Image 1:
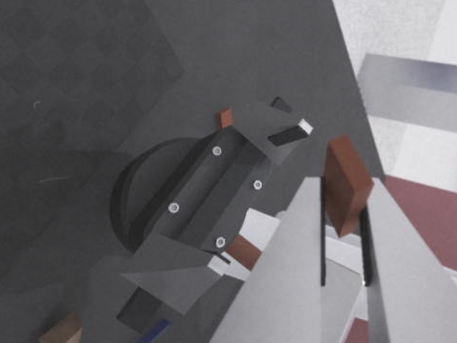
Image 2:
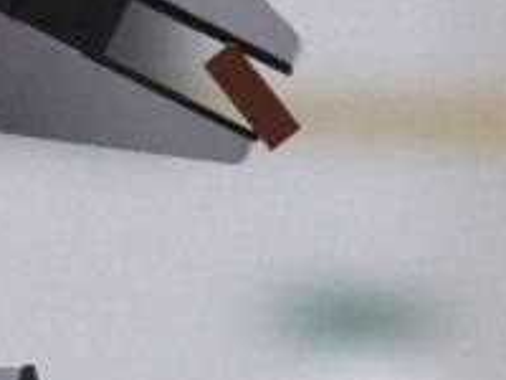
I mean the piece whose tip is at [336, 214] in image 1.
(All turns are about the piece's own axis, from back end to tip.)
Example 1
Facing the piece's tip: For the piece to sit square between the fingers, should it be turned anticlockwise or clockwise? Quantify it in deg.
Anticlockwise, 25 degrees
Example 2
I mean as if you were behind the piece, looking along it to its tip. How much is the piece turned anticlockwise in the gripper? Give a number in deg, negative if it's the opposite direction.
25
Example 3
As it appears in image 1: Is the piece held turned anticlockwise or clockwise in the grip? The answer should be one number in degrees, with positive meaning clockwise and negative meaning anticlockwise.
-25
